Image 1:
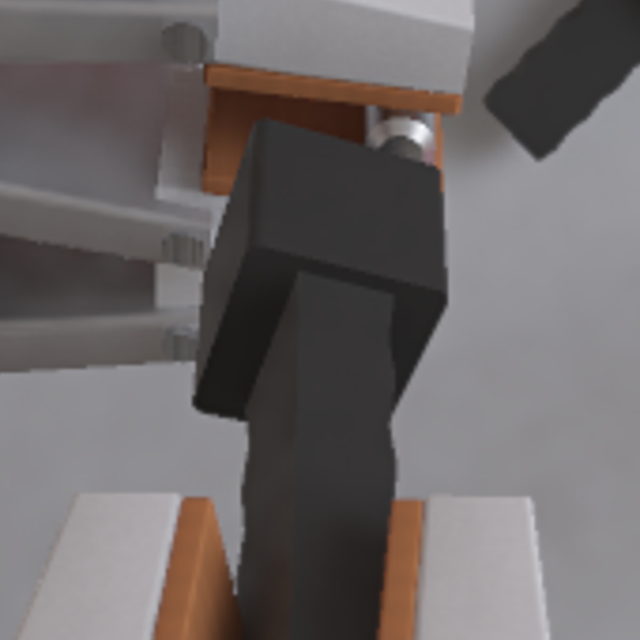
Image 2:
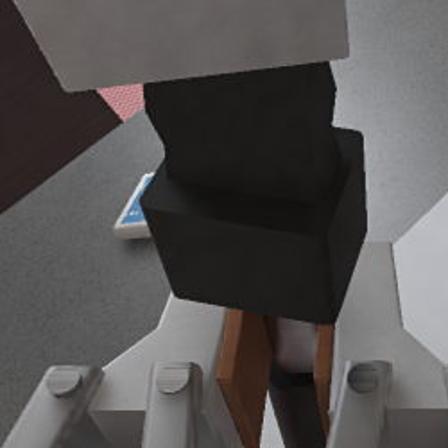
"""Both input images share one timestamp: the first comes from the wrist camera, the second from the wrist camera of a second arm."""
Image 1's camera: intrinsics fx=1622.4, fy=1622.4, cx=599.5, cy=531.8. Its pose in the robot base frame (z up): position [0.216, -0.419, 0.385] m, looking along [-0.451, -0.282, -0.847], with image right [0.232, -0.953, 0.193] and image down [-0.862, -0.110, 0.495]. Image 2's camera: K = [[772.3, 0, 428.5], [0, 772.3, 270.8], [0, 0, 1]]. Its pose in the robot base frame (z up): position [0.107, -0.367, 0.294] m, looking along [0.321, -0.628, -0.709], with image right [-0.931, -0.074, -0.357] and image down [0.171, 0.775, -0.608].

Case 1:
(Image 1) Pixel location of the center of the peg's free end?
[399, 170]
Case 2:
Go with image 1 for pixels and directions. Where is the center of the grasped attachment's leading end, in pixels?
[319, 226]
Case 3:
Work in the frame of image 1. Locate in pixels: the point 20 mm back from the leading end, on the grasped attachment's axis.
[316, 369]
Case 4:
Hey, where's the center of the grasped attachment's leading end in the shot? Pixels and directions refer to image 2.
[274, 260]
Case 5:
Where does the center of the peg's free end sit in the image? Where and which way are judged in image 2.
[285, 258]
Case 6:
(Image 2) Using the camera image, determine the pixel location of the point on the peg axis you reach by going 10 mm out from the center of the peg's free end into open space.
[275, 215]
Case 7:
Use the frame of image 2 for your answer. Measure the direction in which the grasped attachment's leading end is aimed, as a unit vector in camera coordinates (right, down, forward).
[-0.03, 0.63, 0.78]
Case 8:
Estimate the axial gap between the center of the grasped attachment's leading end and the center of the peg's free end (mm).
9
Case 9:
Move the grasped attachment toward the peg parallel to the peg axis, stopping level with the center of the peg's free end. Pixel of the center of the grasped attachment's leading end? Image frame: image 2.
[283, 300]
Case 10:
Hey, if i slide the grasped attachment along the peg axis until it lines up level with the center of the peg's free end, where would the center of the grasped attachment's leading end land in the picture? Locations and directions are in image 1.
[320, 166]
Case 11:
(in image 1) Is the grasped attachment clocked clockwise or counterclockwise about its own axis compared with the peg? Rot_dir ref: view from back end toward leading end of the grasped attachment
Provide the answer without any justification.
Clockwise
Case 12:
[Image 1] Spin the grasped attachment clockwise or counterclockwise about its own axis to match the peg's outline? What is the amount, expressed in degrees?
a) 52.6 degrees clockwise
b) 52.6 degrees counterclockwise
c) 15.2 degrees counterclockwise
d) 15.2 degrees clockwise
c
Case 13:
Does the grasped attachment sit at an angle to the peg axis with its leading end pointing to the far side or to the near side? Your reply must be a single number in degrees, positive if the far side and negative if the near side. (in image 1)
-1.3
